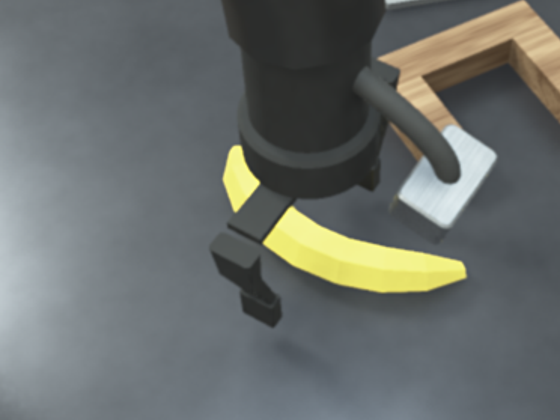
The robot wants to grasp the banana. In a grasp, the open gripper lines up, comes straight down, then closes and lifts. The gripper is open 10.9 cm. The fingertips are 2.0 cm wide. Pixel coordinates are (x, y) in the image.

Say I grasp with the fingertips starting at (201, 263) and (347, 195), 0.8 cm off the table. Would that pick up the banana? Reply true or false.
true
